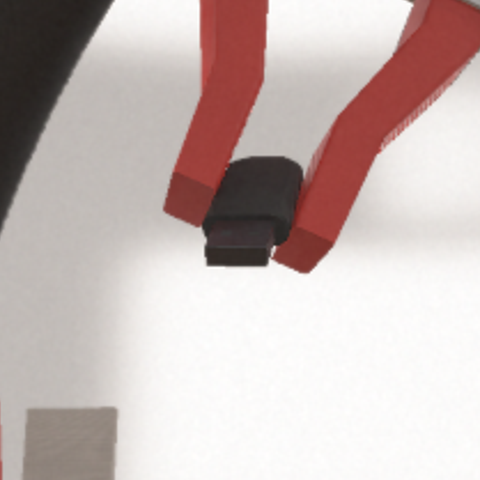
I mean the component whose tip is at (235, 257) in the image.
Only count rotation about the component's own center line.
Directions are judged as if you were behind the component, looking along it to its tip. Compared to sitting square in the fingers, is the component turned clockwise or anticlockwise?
Clockwise
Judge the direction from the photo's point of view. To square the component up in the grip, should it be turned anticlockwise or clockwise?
Clockwise
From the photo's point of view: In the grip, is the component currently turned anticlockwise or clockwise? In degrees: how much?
Anticlockwise, 25.5°
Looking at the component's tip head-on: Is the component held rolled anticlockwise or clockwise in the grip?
Anticlockwise
